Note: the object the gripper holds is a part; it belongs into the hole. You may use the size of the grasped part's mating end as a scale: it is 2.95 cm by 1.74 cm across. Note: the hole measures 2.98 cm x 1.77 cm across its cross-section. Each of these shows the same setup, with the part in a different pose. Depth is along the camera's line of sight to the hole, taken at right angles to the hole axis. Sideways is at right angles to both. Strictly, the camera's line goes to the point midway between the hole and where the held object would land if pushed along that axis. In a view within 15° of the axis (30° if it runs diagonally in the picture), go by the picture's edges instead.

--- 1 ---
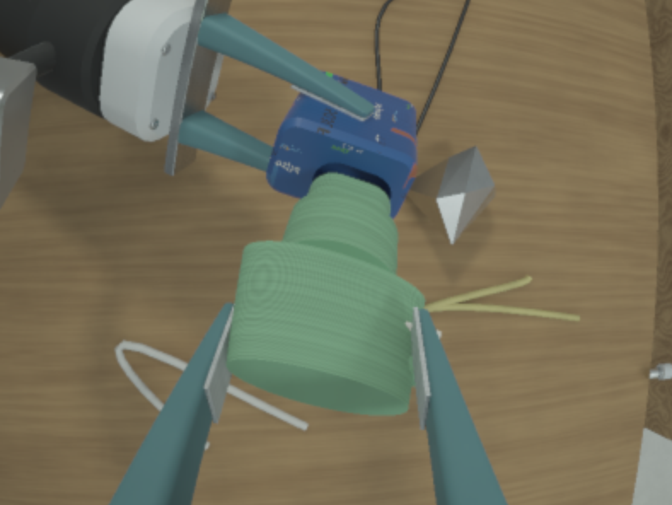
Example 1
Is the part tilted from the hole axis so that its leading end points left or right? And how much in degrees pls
0.0 degrees

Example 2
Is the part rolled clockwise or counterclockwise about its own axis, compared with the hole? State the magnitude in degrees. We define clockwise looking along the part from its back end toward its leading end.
0.0 degrees

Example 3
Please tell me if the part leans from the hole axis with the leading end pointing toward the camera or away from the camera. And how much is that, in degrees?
0.0 degrees

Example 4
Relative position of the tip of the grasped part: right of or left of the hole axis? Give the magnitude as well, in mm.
0 mm

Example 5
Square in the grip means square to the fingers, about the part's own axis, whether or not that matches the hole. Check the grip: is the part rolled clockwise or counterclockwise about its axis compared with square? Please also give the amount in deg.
Clockwise, 17.2 degrees

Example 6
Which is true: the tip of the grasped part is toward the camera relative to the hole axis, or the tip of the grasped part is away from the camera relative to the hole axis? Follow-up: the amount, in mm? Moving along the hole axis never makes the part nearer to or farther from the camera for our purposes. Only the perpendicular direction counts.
0 mm
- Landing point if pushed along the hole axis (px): [351, 189]

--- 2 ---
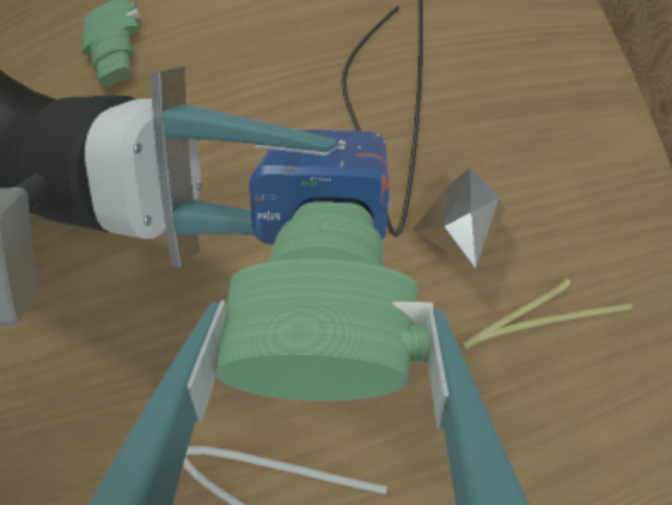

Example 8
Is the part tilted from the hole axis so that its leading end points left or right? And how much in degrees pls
0.0 degrees

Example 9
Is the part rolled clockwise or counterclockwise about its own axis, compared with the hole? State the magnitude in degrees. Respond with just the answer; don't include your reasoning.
0.0 degrees

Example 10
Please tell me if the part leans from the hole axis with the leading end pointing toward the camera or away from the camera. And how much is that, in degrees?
0.0 degrees

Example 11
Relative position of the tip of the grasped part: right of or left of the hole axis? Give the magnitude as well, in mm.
0 mm

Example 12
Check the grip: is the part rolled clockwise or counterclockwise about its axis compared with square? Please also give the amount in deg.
0.0 degrees

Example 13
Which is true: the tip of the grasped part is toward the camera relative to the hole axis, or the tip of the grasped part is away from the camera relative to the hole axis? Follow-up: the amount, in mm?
0 mm
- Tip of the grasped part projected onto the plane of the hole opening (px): [333, 219]

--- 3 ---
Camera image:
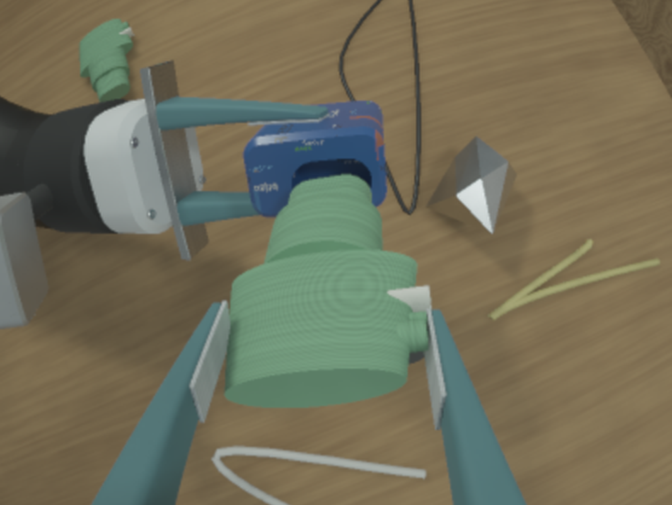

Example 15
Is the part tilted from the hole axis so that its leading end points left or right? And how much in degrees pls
Left, 2.9 degrees

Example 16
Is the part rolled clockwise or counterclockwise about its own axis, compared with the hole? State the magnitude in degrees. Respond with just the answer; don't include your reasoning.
Counterclockwise, 4.1 degrees

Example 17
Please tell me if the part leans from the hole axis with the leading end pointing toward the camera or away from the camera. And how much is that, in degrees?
Toward, 10.6 degrees

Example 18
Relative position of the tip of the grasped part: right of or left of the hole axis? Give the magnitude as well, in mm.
Right, 1 mm

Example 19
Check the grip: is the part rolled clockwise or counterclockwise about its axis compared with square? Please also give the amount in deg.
Counterclockwise, 11.4 degrees

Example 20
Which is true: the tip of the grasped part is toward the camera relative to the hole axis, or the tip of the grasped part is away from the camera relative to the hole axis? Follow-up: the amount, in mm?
Away, 3 mm
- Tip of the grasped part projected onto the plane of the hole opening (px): [332, 190]

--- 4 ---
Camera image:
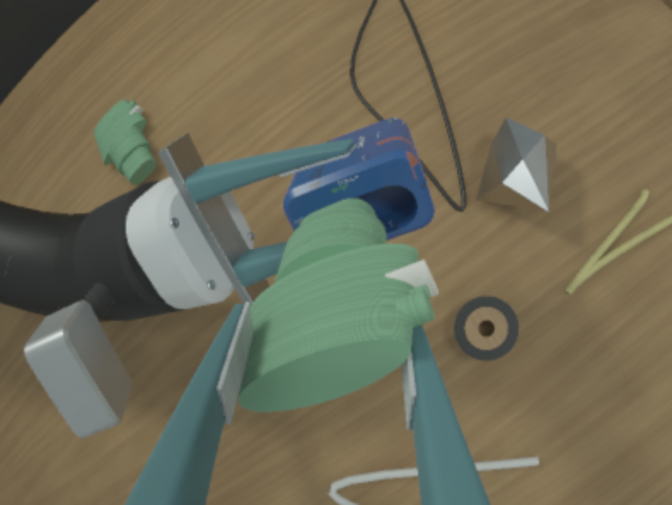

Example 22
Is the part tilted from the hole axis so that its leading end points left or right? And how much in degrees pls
0.0 degrees

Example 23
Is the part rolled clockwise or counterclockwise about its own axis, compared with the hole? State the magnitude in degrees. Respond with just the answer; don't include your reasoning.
Counterclockwise, 2.3 degrees

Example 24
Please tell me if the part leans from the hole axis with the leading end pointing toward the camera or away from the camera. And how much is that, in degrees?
0.0 degrees

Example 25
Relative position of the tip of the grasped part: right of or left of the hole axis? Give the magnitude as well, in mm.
Left, 14 mm

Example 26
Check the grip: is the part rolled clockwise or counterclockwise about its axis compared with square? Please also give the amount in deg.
Counterclockwise, 26.3 degrees

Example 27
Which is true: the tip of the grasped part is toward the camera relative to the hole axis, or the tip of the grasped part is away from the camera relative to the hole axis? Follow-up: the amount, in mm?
Away, 5 mm
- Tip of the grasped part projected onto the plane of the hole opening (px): [337, 225]

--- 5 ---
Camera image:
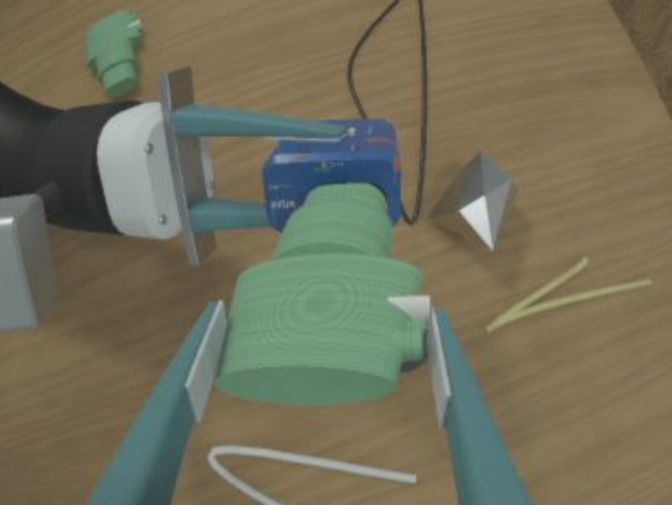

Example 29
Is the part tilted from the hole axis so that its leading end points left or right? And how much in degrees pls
Right, 4.3 degrees

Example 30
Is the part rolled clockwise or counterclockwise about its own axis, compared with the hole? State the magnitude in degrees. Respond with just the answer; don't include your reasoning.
Counterclockwise, 4.6 degrees

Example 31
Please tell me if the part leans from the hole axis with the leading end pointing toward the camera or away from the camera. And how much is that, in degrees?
Toward, 8.1 degrees

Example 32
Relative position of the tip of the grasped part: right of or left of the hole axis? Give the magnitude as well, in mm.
Left, 1 mm

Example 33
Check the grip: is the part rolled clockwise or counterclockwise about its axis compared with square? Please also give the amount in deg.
Counterclockwise, 9.1 degrees

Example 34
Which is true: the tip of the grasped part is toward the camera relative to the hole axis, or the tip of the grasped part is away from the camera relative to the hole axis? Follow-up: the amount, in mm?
Toward, 3 mm
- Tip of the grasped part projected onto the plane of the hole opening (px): [347, 195]

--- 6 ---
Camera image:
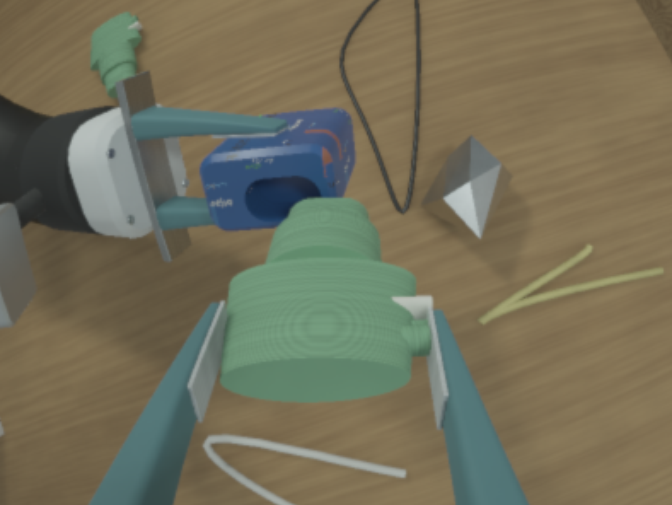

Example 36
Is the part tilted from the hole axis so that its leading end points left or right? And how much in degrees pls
Left, 5.7 degrees

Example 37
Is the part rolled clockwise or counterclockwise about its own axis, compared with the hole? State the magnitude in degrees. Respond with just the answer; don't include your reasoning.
Clockwise, 5.1 degrees

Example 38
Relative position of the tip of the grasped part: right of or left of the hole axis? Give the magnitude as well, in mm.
Right, 18 mm

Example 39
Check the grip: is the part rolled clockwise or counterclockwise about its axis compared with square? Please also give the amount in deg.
Counterclockwise, 3.1 degrees
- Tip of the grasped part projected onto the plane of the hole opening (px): [330, 215]

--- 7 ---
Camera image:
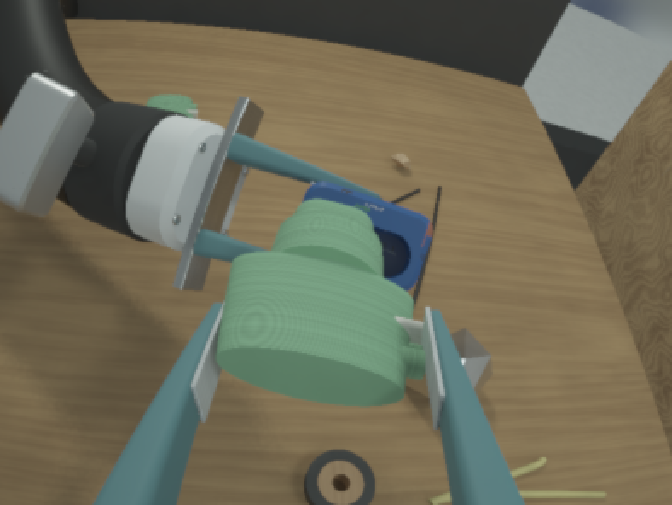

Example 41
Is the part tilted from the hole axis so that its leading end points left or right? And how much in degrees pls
Right, 1.5 degrees

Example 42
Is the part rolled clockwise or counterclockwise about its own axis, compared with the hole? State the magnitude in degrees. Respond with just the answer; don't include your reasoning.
Counterclockwise, 3.2 degrees

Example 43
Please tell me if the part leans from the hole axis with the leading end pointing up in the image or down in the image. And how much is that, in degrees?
Up, 29.9 degrees

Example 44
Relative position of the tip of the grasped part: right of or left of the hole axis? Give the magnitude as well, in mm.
Left, 15 mm

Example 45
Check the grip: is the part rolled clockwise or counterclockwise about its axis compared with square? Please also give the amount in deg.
Clockwise, 13.4 degrees

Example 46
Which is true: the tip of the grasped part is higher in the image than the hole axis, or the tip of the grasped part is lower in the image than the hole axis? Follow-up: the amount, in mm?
Higher, 10 mm
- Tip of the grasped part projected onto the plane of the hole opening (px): [334, 225]

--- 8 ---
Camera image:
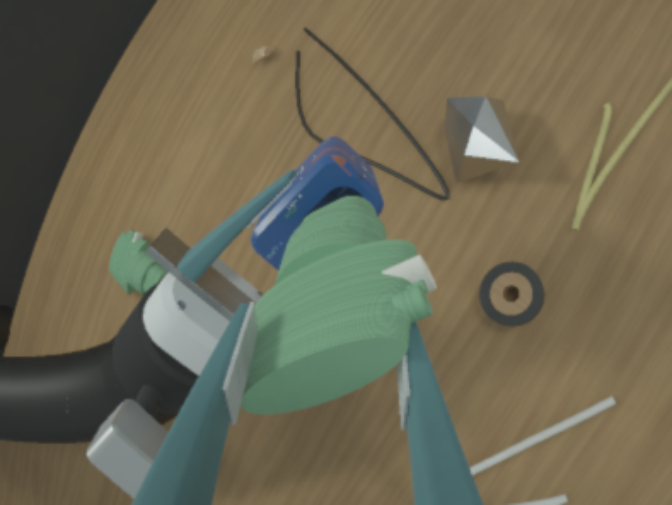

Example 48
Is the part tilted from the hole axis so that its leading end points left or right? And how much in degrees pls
Right, 3.8 degrees

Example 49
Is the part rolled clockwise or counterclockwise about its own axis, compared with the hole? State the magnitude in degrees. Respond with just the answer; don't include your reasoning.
Clockwise, 17.2 degrees

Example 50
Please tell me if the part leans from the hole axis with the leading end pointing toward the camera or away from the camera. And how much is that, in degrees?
Toward, 7.4 degrees

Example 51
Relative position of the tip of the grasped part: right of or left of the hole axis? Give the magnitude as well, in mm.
Right, 2 mm

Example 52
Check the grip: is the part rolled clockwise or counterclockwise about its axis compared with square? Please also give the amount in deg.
Counterclockwise, 29.9 degrees

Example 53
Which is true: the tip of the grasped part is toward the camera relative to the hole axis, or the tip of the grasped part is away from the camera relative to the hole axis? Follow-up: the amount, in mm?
Toward, 2 mm
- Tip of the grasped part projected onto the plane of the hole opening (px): [338, 213]
